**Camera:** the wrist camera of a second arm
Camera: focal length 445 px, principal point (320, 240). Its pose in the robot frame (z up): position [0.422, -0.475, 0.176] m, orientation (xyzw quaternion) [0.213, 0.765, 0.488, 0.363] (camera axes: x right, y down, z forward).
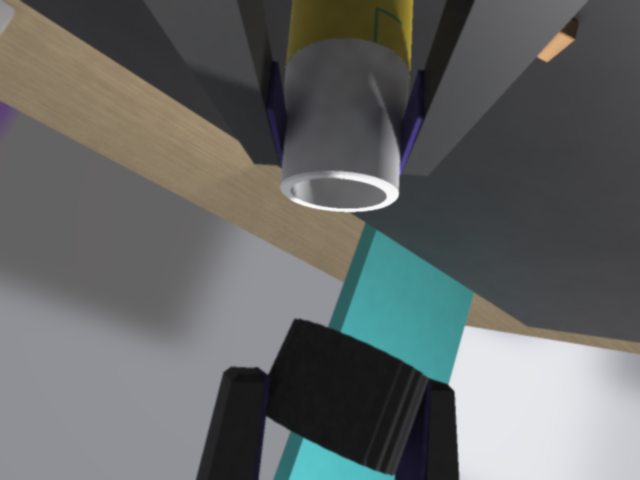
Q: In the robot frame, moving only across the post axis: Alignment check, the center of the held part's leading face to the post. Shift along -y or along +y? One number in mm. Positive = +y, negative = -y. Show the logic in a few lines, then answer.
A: Move right ≈ -7.1 mm, along [-0.70, 0.66, -0.27]
Move to the far side ≈ -5.5 mm, along [0.70, 0.71, -0.08]
y: -7.1 × 0.66 + -5.5 × 0.71 = -8.6 mm
Answer: -8.6
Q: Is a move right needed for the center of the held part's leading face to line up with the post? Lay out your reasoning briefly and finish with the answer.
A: Leading end at (358, 349), post at (338, 195)
Gap along the axis ≈ 35.5 mm
Pushed straight on, it lands at (367, 203)
Its miss has a component of 29.1 px right
Scale that way ≈ 4.11 px/mm
Offset = 29.1 / 4.11 = 7.1 mm
Answer: no
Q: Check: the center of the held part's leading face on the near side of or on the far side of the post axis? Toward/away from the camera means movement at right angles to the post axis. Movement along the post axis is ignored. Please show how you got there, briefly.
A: Leading end at (358, 349), post at (338, 195)
Gap along the axis ≈ 35.5 mm
Pushed straight on, it lands at (367, 203)
Its miss has a component of 6.9 px to the far side
Scale that way ≈ 1.26 px/mm
Offset = 6.9 / 1.26 = 5.5 mm
Answer: far side
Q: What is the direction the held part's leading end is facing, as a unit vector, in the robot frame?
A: [-0.02, 0.08, -1.00]
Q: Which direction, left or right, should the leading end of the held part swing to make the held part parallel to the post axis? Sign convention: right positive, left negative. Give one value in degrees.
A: -19
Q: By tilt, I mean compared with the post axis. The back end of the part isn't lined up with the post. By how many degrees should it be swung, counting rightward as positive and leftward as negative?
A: +19°
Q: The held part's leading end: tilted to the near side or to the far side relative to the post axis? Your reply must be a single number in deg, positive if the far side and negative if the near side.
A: 7
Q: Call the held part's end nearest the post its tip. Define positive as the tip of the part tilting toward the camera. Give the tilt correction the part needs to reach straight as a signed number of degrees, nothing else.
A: 7
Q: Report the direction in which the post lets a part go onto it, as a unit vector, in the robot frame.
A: [0.14, -0.24, -0.96]
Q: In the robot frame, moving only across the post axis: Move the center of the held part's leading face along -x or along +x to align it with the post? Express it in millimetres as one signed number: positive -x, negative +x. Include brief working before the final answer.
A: Move right ≈ -7.1 mm, along [-0.70, 0.66, -0.27]
Move to the far side ≈ -5.5 mm, along [0.70, 0.71, -0.08]
x: -7.1 × -0.7 + -5.5 × 0.7 = 1.1 mm
Answer: -1.1
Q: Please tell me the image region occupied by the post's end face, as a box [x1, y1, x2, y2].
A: [282, 174, 395, 211]
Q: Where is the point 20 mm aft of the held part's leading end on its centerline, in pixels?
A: (323, 434)
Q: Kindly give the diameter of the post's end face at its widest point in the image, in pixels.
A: 114 px
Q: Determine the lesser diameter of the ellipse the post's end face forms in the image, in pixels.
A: 36 px
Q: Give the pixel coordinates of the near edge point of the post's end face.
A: (337, 174)
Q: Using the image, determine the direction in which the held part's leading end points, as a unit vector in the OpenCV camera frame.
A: [0.41, -0.87, 0.29]
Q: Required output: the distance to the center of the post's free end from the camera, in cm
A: 10.7 cm
